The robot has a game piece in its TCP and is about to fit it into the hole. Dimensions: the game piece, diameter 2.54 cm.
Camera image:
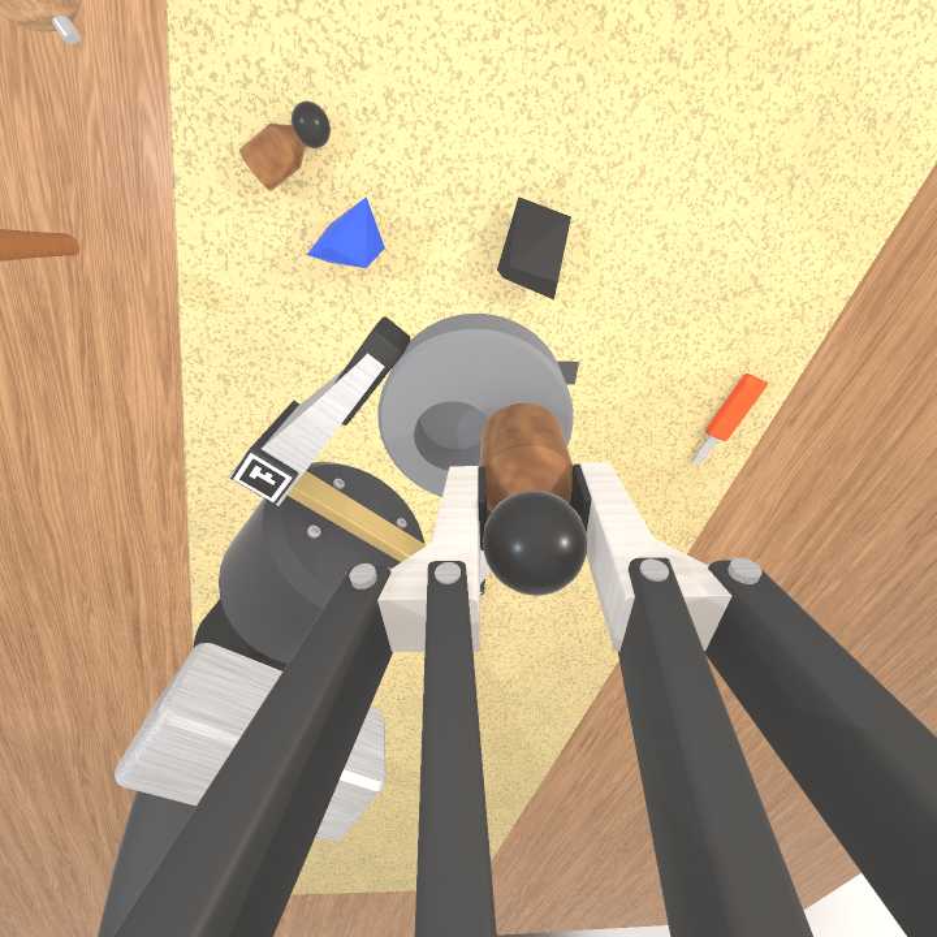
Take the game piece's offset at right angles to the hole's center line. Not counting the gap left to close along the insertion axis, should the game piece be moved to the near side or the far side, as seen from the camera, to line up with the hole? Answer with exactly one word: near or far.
far

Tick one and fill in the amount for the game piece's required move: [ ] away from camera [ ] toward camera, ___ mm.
Away from camera, 1.2 mm

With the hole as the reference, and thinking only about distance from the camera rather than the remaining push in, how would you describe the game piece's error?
Closer to the camera than the target

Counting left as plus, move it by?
21.4 mm

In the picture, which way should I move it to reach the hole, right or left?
left
